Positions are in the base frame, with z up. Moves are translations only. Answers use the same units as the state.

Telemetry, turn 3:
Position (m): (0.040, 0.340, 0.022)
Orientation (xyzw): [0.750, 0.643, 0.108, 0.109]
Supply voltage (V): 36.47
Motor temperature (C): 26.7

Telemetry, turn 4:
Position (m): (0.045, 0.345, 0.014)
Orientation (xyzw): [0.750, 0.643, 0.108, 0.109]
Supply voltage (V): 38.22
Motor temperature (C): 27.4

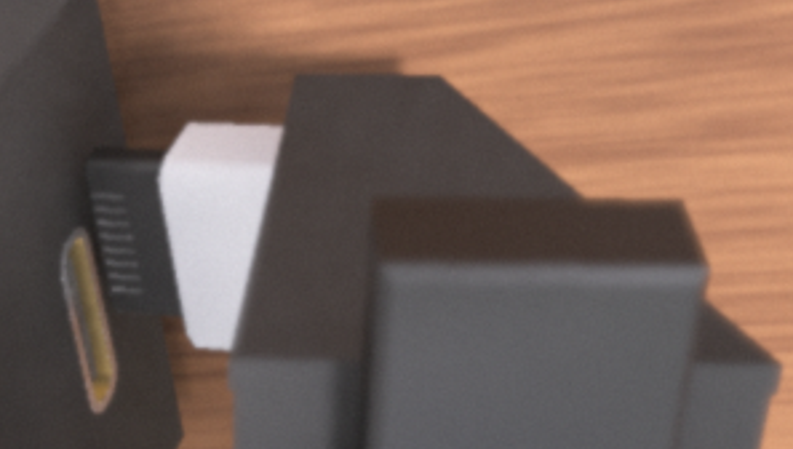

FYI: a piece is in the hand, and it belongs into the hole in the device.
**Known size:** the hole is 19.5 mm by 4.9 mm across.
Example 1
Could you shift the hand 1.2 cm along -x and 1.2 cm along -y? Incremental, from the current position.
(-0.012, -0.012, 0.000)
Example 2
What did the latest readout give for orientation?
[0.750, 0.643, 0.108, 0.109]
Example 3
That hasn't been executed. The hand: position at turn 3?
(0.040, 0.340, 0.022)
